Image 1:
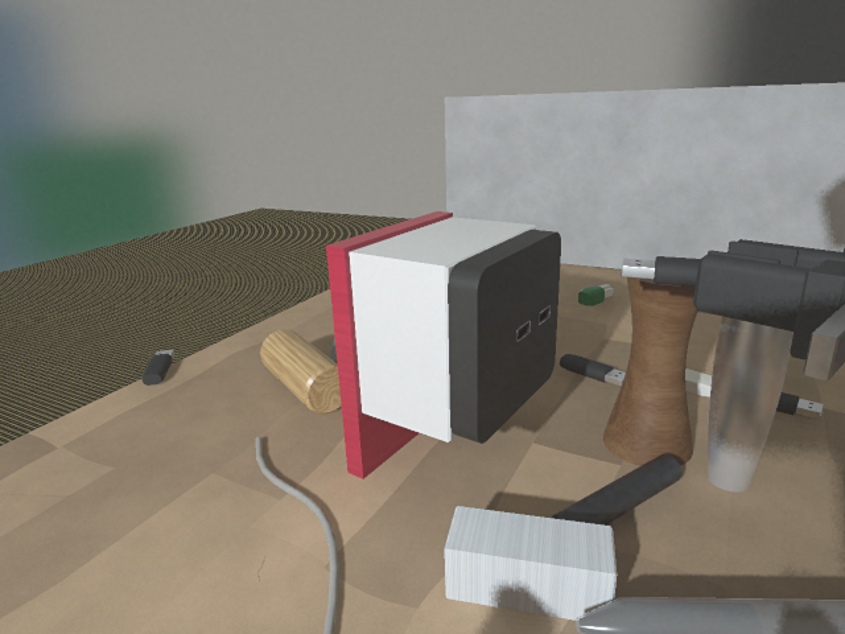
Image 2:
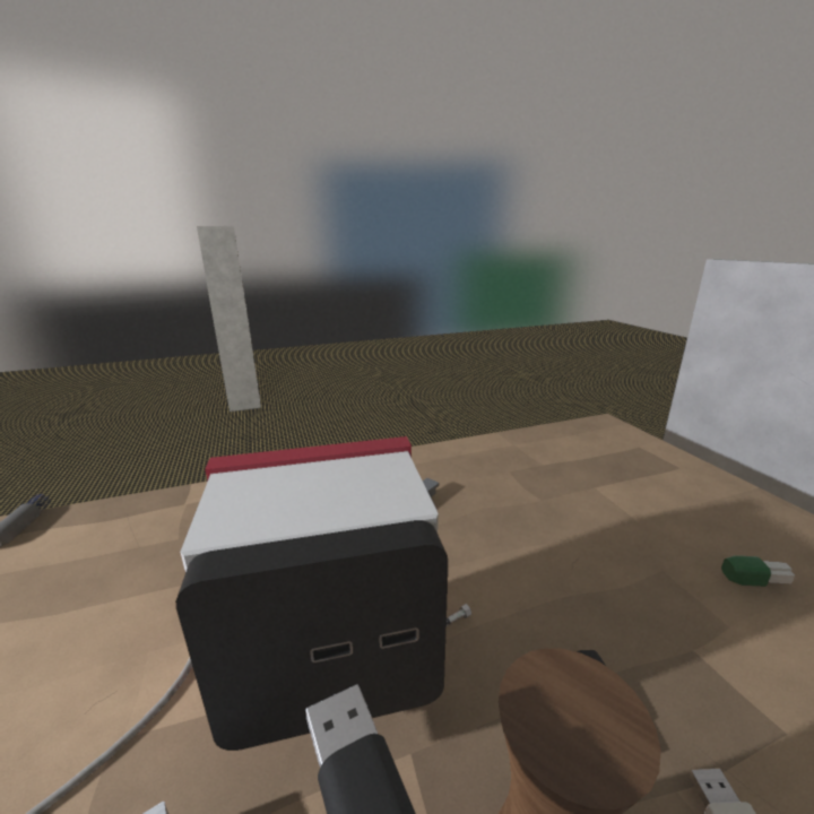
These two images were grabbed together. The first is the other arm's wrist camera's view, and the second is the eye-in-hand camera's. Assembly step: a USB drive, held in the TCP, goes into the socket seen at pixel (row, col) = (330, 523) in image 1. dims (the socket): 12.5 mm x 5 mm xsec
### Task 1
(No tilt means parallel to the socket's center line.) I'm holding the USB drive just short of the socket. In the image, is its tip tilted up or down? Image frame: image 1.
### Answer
Down
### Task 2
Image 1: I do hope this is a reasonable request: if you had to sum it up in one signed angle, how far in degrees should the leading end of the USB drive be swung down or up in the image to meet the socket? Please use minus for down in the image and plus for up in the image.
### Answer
+4°
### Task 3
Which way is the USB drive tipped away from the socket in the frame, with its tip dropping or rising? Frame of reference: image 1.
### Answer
dropping
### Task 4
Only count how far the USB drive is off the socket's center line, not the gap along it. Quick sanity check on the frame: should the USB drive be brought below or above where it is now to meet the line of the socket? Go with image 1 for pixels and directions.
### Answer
Below
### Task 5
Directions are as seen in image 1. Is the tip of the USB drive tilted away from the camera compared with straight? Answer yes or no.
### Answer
no
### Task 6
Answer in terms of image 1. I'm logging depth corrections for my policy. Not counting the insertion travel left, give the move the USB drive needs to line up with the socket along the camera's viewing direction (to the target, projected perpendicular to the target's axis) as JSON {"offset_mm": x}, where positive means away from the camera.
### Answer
{"offset_mm": 11.8}
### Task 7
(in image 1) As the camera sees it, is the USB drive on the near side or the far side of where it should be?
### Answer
the near side
